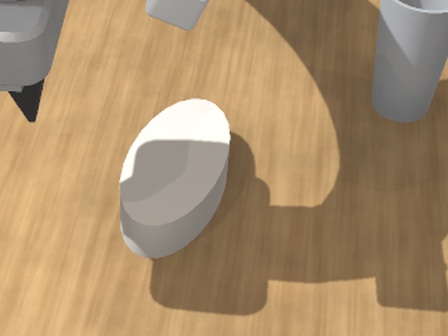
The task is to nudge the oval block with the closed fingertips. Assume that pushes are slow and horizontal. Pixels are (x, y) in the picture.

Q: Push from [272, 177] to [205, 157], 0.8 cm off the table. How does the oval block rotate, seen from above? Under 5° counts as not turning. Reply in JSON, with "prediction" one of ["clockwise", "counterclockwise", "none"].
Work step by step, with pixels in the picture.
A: In the picture, it goes mostly left.
The center of mass is at [175, 174]. Projected to the push's height, it's at [175, 182].
The push's line passes above the center of mass.
Pushing left, above the center of mass, turns it counterclockwise.
Answer: {"prediction": "counterclockwise"}
